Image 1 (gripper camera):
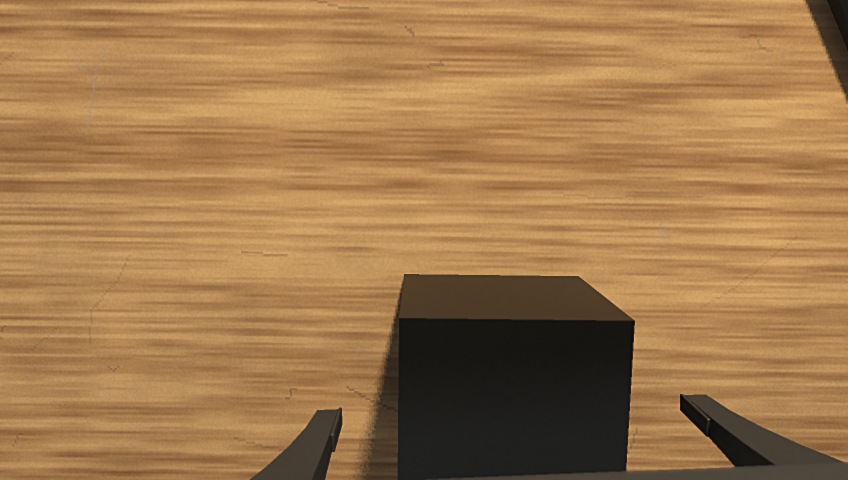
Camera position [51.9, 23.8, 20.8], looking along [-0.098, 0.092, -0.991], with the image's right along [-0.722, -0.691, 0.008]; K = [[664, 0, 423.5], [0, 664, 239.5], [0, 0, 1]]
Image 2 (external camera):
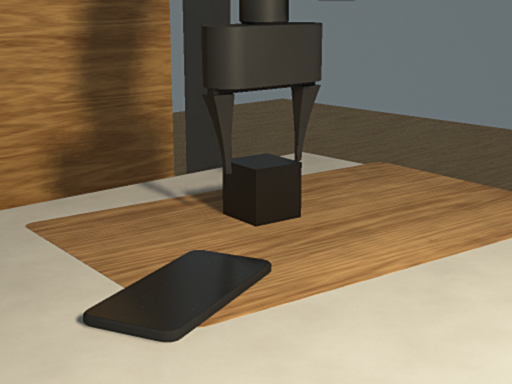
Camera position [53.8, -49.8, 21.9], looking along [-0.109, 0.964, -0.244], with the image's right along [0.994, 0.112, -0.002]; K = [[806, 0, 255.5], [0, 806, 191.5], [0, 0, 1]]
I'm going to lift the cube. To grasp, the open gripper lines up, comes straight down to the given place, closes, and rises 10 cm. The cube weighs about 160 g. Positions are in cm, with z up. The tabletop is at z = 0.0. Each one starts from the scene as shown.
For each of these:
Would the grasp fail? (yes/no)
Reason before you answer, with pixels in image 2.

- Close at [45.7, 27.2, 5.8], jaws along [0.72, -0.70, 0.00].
Open fingertips: [236, 152] and [291, 165]
Their height above the table: 5.8 cm
Way in: clear.
Between the pads: nothing. They close 0.2 cm short of it.
Answer: yes

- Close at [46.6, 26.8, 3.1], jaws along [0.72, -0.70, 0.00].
Open fingertips: [244, 179] and [300, 194]
Their height above the table: 3.1 cm
Way in: clear.
The fingers overlap it by 2.5 cm from their tips.
Width at the pads: 5.5 cm
Once gripped, the pads press on it head-on.
Weight: about 160 g
Center of mass: [261, 188], 0.5 cm horizontally from the middle of where it's gripped
The pads can hold that.
Answer: no

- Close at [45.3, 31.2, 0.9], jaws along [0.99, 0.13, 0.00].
Open fingertips: [222, 196] and [303, 196]
Their height above the table: 0.9 cm
Way in: clear.
The fingers overlap it by 4.5 cm from their tips.
They meet a corner or a slope.
That's too steep for friction to hold.
Answer: yes

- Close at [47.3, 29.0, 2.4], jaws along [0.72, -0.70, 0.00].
Open fingertips: [254, 180] and [309, 195]
Their height above the table: 2.4 cm
Way in: clear.
The fingers overlap it by 3.1 cm from their tips.
Width at the pads: 5.5 cm
Once gripped, the pads press on it head-on.
Weight: about 160 g
Center of mass: [261, 188], 2.8 cm horizontally from the middle of where it's gripped
The pads can hold that.
Answer: no

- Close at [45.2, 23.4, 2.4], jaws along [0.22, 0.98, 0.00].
Open fingertips: [237, 213] and [267, 191]
Their height above the table: 2.4 cm
Way in: a finger hits the cube at [265, 160].
Answer: yes

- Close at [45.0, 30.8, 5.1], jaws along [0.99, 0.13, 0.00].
Open fingertips: [219, 158] and [301, 157]
Their height above the table: 5.1 cm
Way in: clear.
The fingers overlap it by 0.5 cm from their tips.
They only catch its edge, so the first finger pushes it aside.
Answer: yes

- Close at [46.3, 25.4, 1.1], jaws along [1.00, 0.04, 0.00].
Open fingertips: [224, 209] and [310, 210]
Their height above the table: 1.1 cm
Way in: clear.
The fingers overlap it by 4.5 cm from their tips.
They meet a corner or a slope.
That's too steep for friction to hold.
Answer: yes
